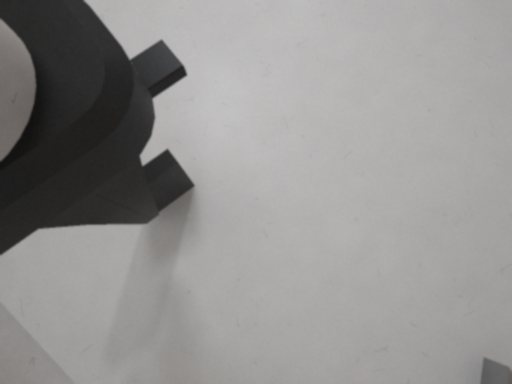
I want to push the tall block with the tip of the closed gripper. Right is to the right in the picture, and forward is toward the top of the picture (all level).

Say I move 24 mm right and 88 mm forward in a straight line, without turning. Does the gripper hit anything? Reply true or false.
true
